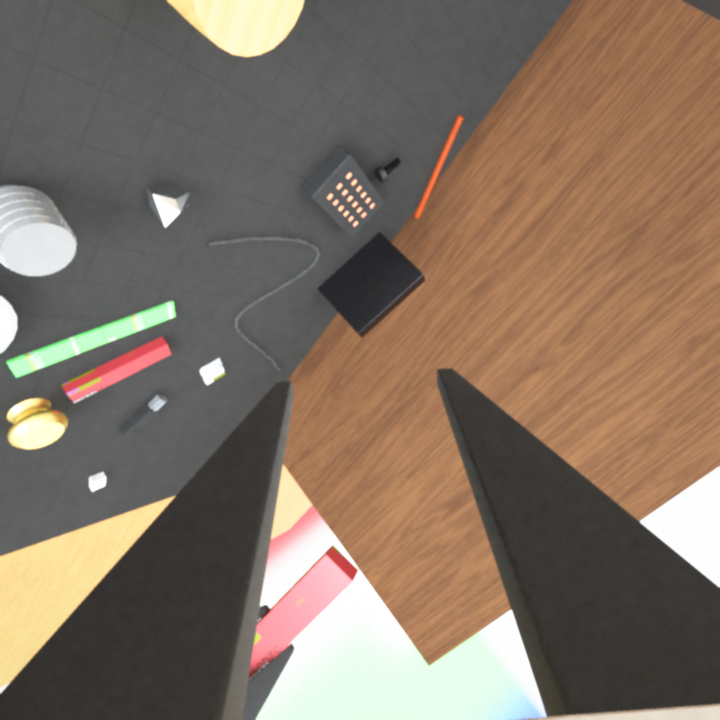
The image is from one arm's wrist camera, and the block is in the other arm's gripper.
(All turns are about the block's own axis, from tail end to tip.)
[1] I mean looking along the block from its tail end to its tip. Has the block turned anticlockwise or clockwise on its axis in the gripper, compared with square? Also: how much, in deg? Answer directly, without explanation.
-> Clockwise, 15°
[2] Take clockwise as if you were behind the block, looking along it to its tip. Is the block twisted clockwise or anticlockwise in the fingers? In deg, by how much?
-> Clockwise, 15°
